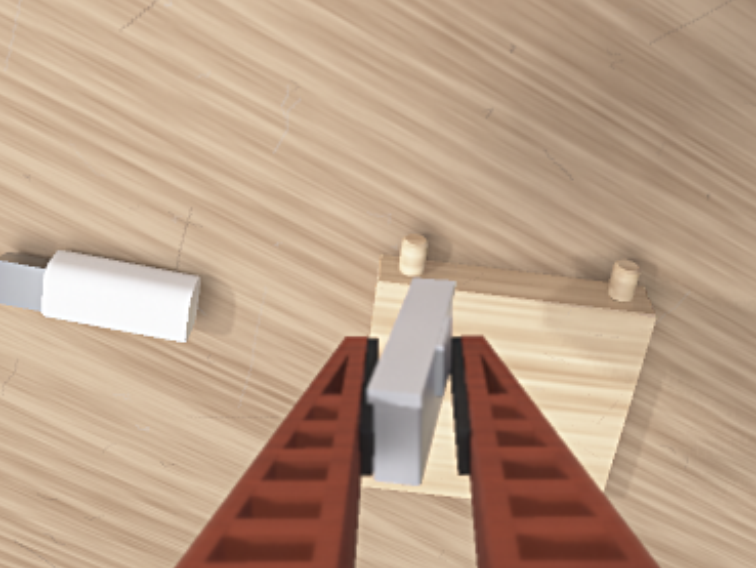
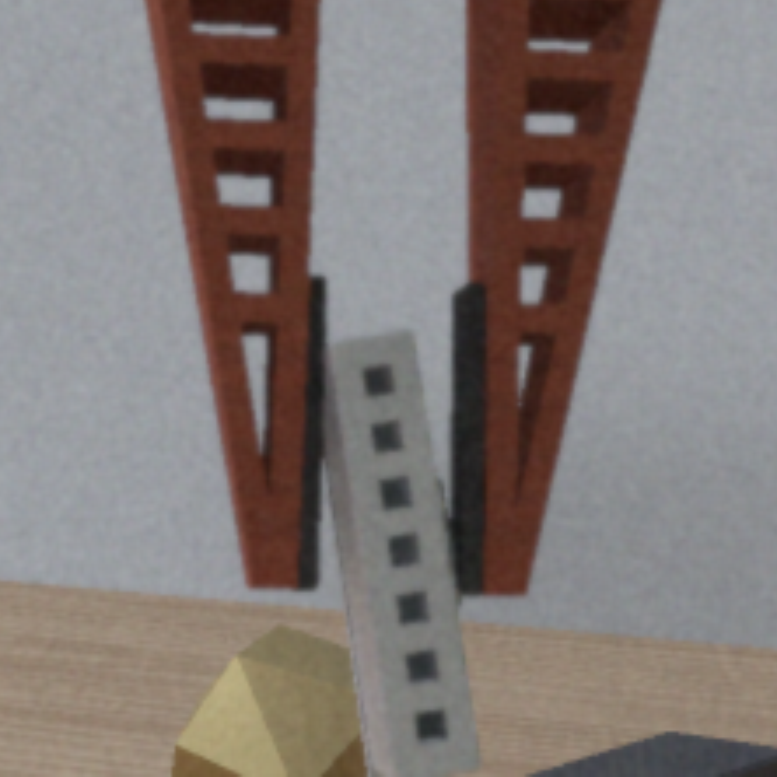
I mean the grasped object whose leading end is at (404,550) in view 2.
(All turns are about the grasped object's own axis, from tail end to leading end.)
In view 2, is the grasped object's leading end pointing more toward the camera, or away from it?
Toward

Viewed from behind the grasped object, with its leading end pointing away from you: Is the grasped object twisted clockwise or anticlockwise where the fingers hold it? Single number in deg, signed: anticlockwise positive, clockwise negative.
-10

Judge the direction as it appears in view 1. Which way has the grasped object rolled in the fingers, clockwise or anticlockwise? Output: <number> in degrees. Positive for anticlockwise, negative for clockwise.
-10

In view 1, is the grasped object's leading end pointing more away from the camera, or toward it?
Away
